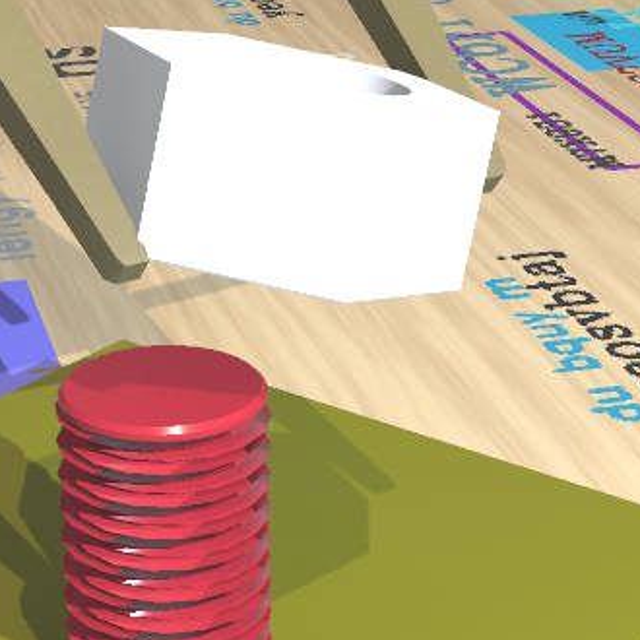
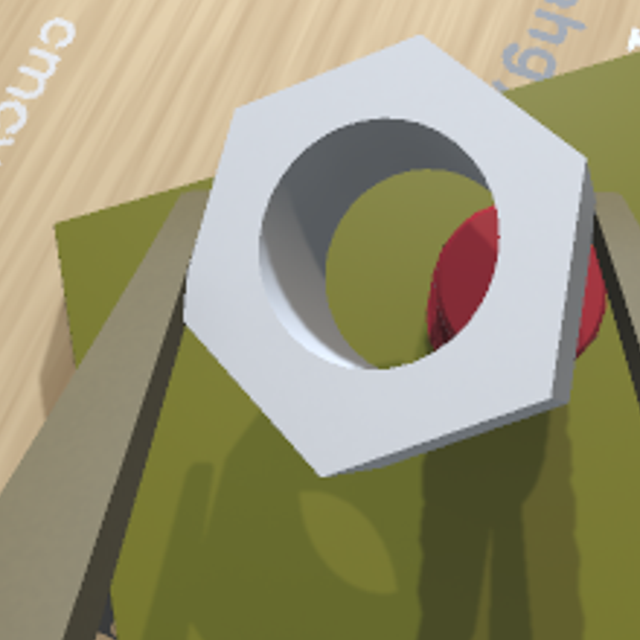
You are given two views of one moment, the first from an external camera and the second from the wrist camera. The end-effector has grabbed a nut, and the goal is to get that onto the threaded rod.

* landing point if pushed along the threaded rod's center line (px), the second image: (420, 286)
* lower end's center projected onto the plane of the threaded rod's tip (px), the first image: (264, 355)
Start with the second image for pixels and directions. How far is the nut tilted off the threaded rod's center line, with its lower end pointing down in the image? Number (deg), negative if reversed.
-1
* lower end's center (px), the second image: (422, 269)
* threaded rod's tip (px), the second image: (521, 285)
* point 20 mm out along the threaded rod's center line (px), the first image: (158, 212)
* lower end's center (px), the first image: (263, 248)
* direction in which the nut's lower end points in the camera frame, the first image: [-0.20, 0.97, 0.17]
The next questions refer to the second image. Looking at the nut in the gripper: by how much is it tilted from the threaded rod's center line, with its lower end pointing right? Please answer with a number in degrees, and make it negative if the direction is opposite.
15
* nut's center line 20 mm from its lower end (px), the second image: (376, 238)
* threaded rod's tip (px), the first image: (162, 384)
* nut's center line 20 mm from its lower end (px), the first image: (299, 72)
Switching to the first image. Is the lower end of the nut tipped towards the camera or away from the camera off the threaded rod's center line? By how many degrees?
towards, 9 deg
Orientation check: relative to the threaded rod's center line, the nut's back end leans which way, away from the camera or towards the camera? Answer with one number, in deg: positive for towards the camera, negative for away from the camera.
-9
